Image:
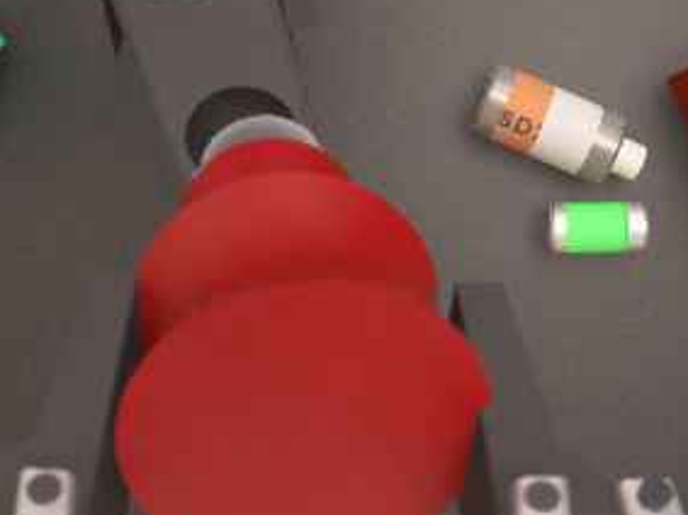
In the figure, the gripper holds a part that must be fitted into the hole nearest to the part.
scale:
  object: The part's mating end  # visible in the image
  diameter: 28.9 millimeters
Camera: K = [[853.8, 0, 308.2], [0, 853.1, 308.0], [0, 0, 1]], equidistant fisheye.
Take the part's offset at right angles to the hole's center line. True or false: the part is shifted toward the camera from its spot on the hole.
True

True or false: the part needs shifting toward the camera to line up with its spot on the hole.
False

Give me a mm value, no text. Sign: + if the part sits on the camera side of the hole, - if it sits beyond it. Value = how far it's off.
6

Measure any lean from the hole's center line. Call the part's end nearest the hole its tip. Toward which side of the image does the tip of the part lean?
Left

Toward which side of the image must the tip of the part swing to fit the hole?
Right

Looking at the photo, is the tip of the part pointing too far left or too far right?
It's pointing too far left.

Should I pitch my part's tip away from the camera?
No.

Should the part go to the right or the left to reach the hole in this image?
The left
